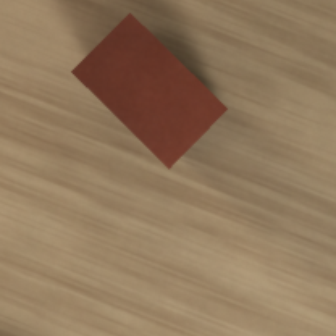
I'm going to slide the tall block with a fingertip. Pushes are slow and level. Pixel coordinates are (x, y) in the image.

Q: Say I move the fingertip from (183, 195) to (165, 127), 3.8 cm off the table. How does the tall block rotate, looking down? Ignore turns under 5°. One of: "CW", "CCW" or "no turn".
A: no turn
